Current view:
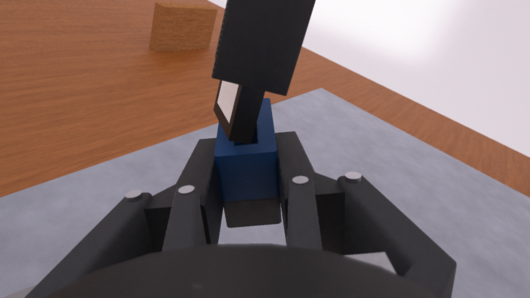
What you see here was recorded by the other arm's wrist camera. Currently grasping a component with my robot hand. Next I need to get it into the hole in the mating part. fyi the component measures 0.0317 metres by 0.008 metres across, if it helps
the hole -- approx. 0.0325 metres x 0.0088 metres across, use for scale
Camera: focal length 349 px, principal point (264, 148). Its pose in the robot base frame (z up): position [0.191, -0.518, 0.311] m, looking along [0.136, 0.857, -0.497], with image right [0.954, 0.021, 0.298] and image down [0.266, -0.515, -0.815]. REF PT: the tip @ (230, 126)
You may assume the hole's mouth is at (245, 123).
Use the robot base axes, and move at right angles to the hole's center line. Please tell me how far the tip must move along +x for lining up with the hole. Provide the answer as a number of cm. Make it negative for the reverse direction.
0.5

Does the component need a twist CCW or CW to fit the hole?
It needs a 14° twist CW.

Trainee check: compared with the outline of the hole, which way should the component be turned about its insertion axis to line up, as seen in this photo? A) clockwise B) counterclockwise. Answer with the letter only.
A

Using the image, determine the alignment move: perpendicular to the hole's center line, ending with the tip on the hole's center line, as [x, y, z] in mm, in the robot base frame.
[4.5, 9.0, 2.0]

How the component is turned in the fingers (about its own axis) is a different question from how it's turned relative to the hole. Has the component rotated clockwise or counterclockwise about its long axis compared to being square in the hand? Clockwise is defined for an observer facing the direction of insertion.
Counterclockwise

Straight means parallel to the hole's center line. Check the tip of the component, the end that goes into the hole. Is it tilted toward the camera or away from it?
Toward the camera

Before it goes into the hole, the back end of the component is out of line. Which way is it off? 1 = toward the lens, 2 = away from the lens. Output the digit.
2

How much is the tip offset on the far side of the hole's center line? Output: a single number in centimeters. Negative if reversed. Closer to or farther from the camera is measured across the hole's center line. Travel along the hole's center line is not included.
-0.8

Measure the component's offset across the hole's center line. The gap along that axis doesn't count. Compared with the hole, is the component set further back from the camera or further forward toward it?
Further forward

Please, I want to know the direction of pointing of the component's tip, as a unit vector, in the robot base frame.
[0.04, -0.18, -0.98]

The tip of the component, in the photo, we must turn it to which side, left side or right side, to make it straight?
right

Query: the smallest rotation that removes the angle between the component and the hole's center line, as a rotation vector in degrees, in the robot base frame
[11, -19, 4]

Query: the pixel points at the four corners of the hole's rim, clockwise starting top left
(235, 106), (255, 105), (257, 143), (233, 145)

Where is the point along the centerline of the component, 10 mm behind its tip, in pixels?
(236, 101)

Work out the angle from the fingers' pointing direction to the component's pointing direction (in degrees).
0 degrees

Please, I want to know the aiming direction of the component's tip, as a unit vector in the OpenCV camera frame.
[-0.26, 0.90, 0.34]

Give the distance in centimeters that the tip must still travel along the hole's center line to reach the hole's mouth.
0.4 cm

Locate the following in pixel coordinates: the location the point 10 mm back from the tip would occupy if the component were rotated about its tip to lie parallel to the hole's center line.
(226, 102)

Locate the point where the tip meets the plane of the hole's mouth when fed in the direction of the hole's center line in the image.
(231, 135)

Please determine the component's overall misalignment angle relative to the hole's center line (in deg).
22 degrees
